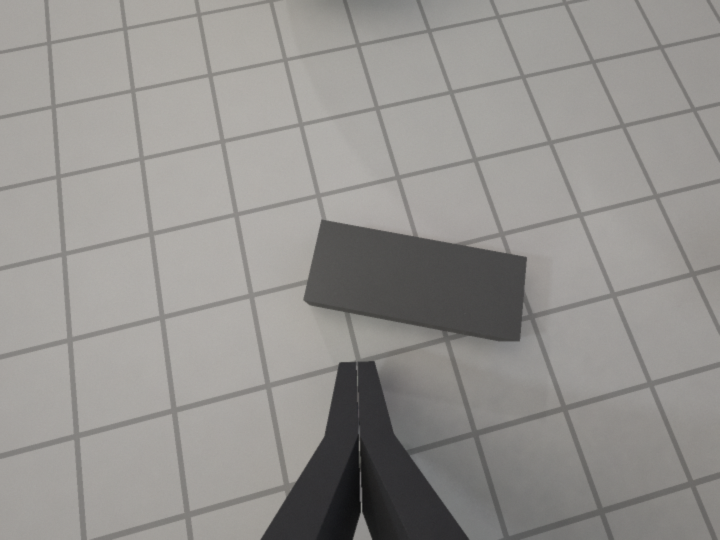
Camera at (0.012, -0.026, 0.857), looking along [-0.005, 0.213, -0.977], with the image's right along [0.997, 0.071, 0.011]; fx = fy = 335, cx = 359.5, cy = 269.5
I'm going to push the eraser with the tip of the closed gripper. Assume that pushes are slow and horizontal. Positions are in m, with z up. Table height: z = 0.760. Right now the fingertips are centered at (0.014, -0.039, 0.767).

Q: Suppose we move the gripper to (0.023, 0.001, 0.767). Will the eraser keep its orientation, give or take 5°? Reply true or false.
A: false

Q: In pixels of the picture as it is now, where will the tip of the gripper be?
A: (403, 245)

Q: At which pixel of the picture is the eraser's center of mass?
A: (413, 282)
